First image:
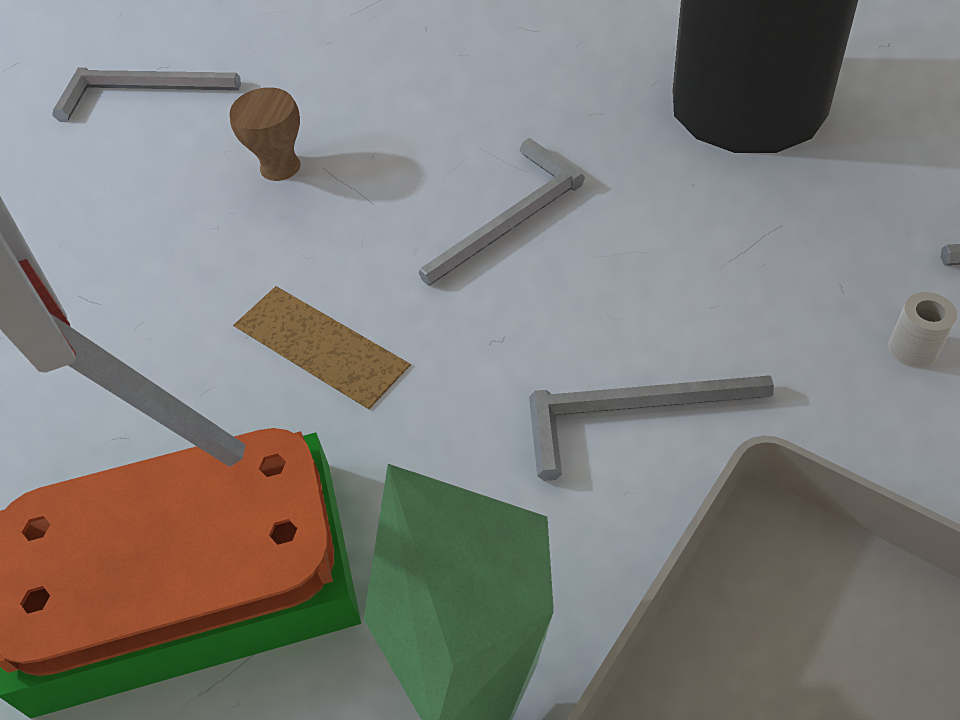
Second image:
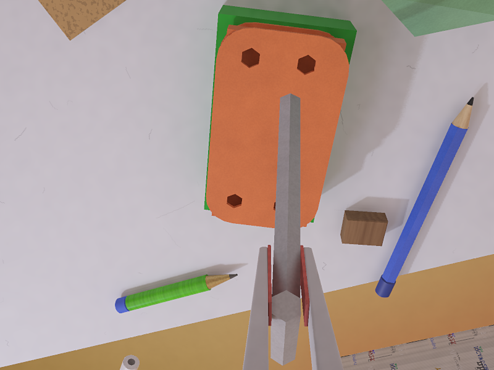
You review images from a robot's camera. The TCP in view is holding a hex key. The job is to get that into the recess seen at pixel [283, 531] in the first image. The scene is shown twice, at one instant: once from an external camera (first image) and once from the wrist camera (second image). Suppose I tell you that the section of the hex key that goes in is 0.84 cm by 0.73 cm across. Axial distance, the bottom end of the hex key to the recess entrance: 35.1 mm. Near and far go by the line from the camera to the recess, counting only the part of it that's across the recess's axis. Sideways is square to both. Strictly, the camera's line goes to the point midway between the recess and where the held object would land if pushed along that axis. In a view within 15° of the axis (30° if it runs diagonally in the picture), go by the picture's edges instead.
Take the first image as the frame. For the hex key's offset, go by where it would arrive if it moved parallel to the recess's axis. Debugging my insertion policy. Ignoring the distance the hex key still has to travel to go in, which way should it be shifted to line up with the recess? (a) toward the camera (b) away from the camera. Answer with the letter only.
a

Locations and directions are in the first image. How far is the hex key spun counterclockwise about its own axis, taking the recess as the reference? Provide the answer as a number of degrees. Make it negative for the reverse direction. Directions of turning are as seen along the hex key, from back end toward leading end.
7

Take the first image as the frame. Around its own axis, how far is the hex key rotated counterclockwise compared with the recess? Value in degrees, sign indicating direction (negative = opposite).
7
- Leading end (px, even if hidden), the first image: (234, 453)
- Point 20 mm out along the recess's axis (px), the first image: (266, 499)
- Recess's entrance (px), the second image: (306, 65)
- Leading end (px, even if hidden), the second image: (290, 101)
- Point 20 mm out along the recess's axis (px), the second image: (309, 79)
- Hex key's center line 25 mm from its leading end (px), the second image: (288, 151)
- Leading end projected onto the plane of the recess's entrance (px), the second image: (287, 72)
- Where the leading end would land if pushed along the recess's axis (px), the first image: (266, 514)
